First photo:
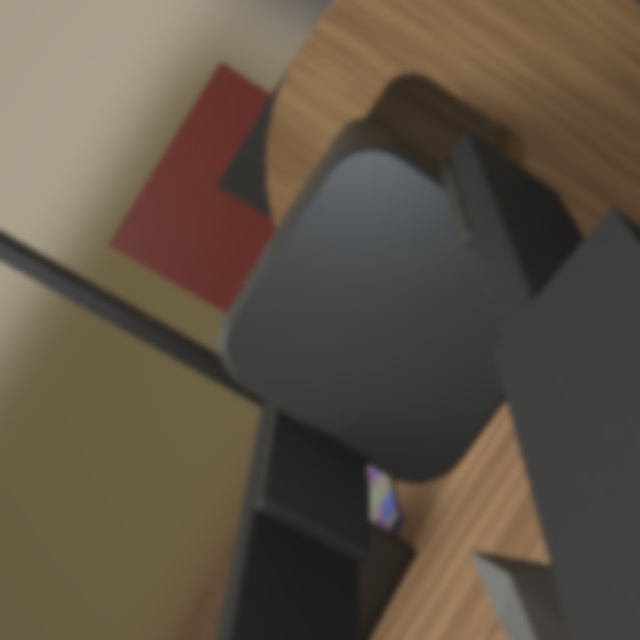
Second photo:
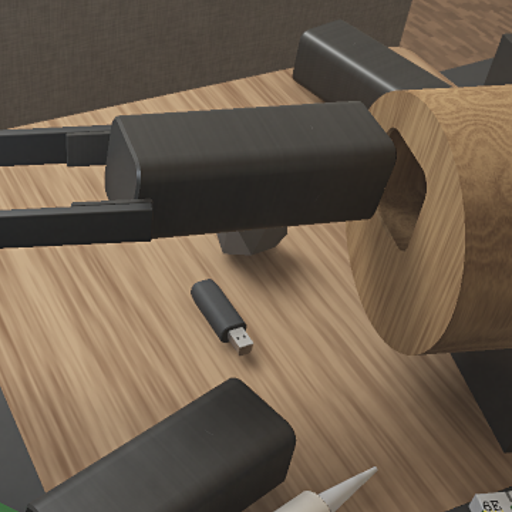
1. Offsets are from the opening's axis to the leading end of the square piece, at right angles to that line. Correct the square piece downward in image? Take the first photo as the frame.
No
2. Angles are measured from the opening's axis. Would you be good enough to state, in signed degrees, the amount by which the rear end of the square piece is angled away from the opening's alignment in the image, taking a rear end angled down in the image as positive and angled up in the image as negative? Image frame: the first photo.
-8°
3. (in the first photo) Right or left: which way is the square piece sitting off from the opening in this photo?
left
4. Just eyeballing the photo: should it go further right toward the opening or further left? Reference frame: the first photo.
It should go further right.
